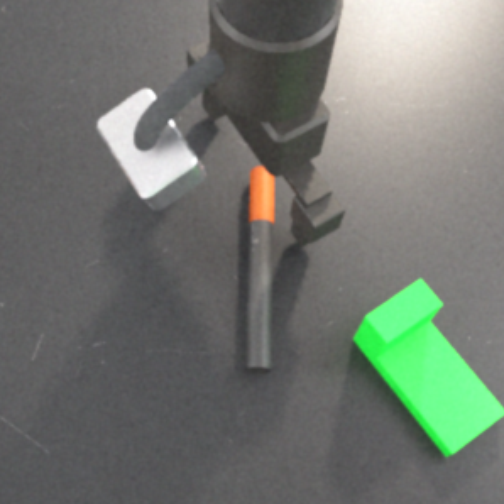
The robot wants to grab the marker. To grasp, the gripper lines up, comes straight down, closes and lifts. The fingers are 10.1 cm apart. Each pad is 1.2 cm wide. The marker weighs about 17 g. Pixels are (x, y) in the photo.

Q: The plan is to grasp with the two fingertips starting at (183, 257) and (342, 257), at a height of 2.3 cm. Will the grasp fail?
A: Yes
